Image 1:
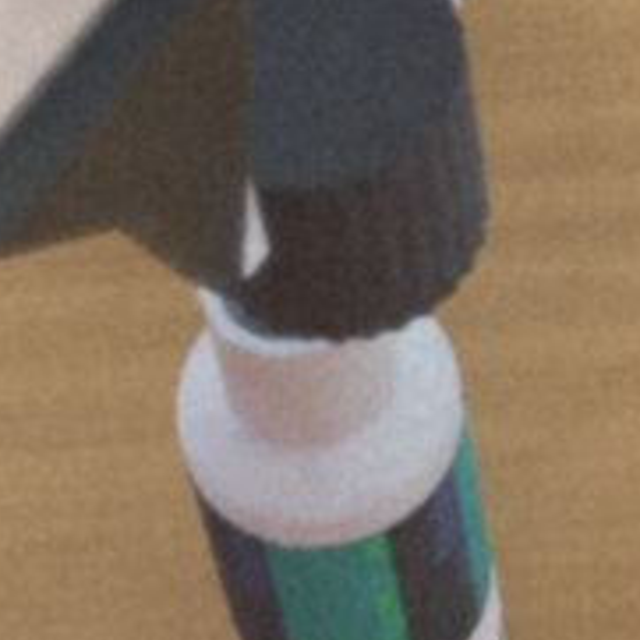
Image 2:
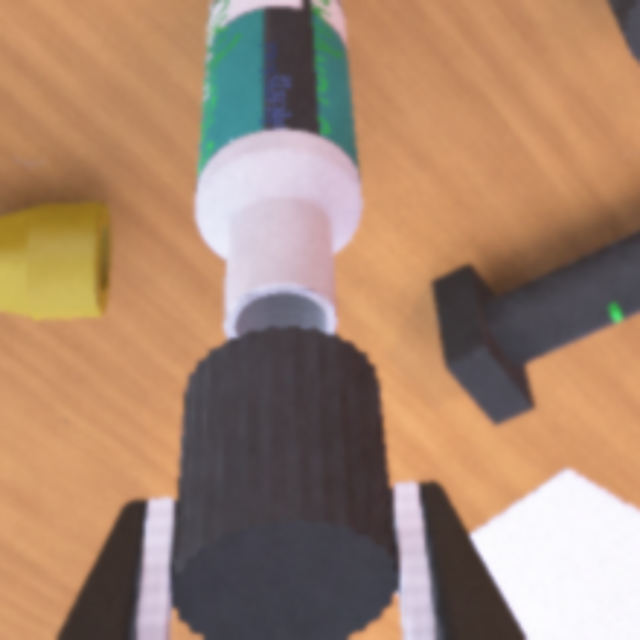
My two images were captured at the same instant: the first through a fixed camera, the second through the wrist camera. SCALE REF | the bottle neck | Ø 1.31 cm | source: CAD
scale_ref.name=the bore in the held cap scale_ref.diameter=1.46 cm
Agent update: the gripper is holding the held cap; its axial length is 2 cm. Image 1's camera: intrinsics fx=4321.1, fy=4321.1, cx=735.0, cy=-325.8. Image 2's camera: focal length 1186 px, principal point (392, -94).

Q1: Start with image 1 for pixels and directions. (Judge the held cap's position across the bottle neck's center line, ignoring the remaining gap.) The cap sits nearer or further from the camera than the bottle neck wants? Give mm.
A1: Nearer, 5.0 mm.
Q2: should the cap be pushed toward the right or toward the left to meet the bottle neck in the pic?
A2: toward the left
